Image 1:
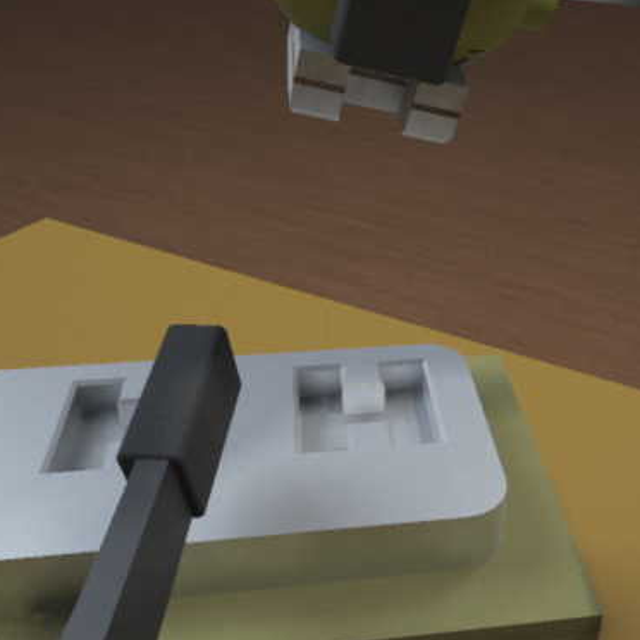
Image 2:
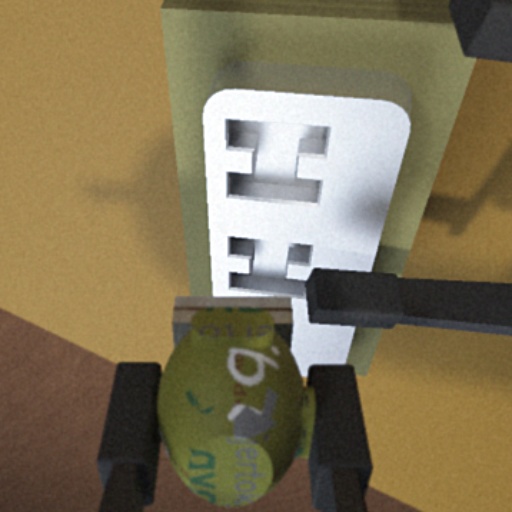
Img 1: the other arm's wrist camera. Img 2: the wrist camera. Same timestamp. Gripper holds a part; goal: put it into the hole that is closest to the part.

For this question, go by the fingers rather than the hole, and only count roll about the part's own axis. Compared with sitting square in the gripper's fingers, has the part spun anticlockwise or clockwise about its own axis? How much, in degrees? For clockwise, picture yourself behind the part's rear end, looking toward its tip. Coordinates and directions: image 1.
0.0°

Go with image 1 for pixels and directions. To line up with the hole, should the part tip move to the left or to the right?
Left

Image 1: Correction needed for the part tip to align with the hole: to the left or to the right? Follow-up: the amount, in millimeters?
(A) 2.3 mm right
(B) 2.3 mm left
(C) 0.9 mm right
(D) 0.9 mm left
D

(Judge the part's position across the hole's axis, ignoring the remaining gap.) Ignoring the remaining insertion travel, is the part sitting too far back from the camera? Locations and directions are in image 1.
Yes.

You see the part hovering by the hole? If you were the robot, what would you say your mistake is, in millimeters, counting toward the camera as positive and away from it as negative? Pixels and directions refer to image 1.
-1.9 mm

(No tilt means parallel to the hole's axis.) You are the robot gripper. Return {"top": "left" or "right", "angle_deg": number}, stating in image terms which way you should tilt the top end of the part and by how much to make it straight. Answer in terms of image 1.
{"top": "left", "angle_deg": 14.7}

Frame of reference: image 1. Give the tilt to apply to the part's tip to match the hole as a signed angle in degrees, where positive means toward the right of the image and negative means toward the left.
+14.7°

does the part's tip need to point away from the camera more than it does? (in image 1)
no

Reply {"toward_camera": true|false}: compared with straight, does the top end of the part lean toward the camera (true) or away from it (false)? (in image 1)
{"toward_camera": true}

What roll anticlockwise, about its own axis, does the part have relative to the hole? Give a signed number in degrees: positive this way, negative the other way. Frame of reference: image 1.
0.4
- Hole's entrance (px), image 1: [365, 402]
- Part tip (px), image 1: [364, 93]
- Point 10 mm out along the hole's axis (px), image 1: [365, 365]
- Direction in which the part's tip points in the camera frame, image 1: [-0.29, 0.74, 0.60]
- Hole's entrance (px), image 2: [274, 165]
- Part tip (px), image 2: [232, 337]
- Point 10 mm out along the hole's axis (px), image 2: [270, 186]
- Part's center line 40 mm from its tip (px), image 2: [230, 458]
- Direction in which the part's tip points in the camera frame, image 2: [0.05, -0.70, 0.71]
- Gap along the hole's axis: 69.2 mm
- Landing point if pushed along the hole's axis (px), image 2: [269, 162]
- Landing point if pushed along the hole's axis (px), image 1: [369, 397]

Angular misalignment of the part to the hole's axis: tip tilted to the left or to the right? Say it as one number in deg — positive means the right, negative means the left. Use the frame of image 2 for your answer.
-7.3
